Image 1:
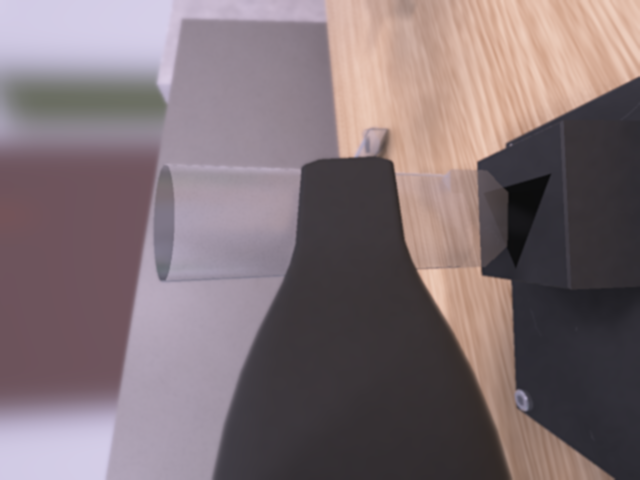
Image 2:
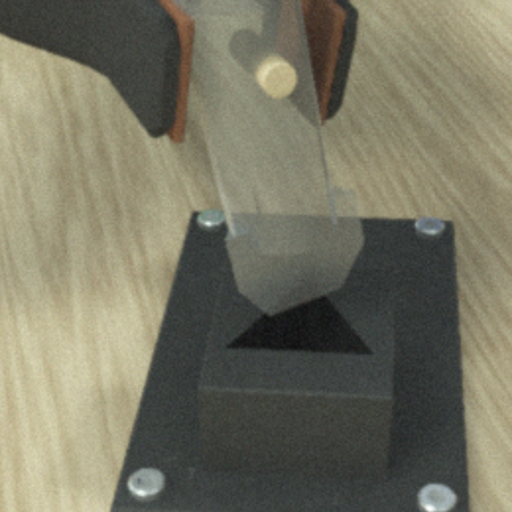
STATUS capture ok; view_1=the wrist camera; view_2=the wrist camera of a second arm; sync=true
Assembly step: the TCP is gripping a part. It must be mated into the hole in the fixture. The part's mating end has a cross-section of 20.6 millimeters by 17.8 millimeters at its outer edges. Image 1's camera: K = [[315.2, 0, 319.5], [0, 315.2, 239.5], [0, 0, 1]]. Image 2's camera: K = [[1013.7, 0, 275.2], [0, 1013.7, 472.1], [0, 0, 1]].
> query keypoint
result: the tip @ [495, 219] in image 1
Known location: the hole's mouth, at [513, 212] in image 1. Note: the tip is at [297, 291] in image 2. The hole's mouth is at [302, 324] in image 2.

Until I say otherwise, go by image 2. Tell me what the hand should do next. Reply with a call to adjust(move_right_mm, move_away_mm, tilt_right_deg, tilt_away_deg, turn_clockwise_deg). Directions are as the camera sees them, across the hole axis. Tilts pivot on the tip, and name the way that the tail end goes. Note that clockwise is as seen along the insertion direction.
adjust(0.9, -1.7, 10, -1, 26)
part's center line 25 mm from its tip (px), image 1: [400, 219]
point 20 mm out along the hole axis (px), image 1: [433, 214]
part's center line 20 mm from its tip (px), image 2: [272, 179]
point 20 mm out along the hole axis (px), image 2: [302, 217]
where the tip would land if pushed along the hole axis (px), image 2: [297, 318]
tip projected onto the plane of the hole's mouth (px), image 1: [516, 218]
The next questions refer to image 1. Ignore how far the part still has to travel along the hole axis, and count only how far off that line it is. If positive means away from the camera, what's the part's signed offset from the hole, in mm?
-1 mm
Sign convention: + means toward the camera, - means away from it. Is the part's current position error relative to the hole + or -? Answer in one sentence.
The error is +.
